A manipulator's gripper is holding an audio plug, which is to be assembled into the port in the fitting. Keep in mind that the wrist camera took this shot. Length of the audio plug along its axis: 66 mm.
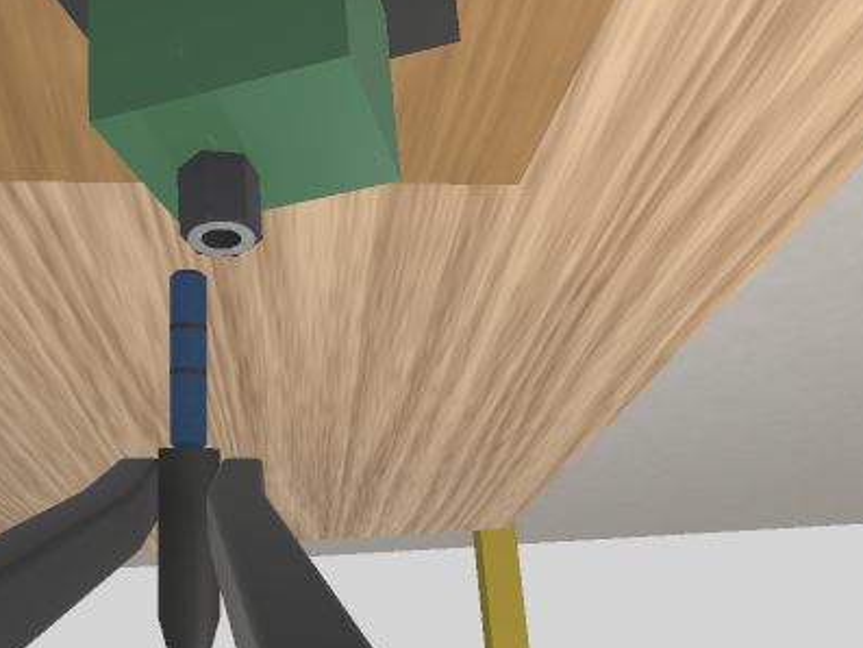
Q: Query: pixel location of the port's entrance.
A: [221, 239]
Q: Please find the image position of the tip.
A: [188, 272]
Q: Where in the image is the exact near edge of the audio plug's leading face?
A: [187, 269]
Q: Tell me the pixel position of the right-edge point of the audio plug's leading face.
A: [201, 272]
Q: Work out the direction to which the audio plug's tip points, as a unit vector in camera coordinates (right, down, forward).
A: [0.00, -1.00, -0.02]
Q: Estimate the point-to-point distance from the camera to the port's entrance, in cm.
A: 17.3 cm
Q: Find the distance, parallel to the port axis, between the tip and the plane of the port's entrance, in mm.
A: 6.7 mm
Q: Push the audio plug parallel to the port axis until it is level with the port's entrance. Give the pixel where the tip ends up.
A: [187, 236]
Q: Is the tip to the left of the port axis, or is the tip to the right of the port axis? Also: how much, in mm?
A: Left, 5.8 mm
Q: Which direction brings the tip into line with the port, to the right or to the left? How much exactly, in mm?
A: Right, 5.8 mm
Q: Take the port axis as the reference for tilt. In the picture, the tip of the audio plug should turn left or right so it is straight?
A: left
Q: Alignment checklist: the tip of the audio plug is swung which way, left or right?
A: right
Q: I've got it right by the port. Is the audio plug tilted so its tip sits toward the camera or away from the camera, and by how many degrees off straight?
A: Tip toward the camera, 16°
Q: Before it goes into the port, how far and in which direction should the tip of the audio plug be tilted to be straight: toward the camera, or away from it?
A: 16° away from the camera
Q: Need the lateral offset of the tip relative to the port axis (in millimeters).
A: 5.9 mm
